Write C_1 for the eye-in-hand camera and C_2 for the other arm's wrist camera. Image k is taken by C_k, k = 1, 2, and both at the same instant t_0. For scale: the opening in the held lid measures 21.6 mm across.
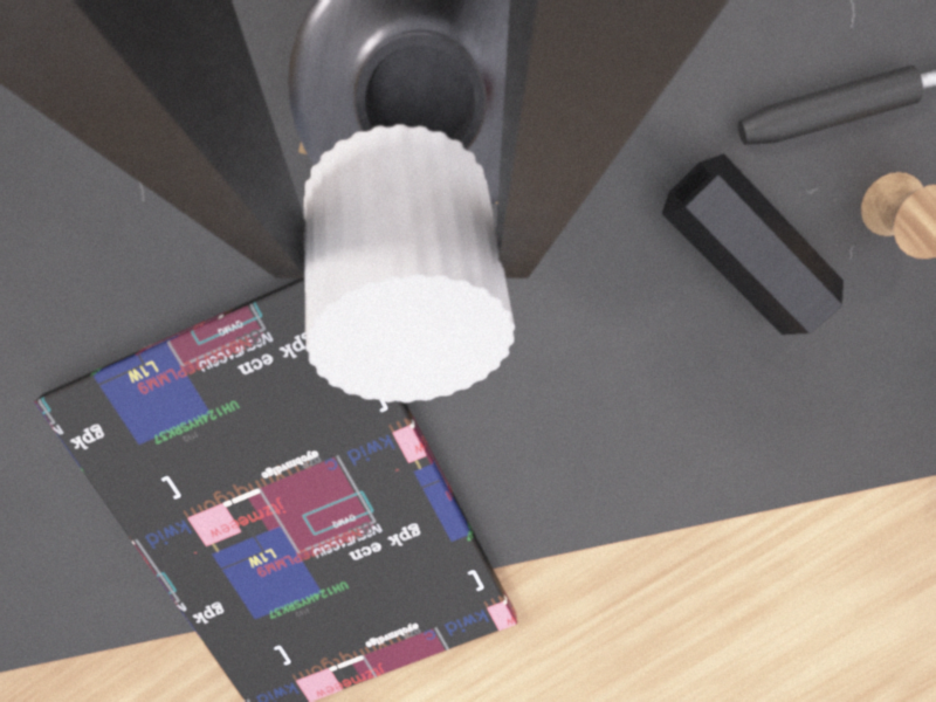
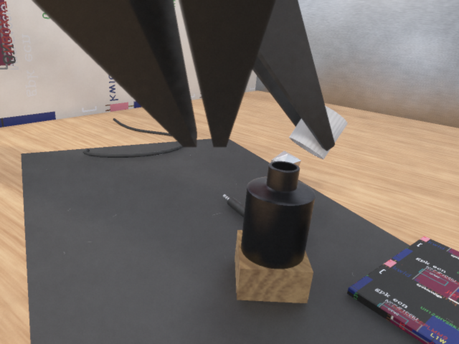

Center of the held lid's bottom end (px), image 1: (396, 198)
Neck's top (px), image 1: (420, 103)
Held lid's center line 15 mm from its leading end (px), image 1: (405, 278)
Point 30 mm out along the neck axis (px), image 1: (412, 130)
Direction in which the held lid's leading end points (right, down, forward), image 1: [-0.12, -0.80, 0.59]
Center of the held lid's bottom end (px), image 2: (306, 148)
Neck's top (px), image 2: (284, 166)
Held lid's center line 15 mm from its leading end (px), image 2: (319, 128)
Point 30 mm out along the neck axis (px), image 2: (291, 119)
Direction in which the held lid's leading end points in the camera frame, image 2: [-0.54, 0.84, 0.08]
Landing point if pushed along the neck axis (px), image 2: (302, 167)
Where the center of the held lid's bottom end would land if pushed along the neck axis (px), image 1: (401, 181)

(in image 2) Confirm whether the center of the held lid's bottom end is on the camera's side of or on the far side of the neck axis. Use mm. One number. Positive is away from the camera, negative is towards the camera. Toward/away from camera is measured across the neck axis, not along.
2.7

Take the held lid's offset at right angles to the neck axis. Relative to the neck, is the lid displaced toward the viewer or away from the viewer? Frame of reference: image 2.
Away from the viewer

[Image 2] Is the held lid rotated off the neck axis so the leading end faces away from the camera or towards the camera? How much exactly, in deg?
22° towards

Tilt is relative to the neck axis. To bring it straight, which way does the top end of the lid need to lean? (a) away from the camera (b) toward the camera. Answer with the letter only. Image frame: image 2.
b

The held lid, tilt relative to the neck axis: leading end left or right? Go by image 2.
Left

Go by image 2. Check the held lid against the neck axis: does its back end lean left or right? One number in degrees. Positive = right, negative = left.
25
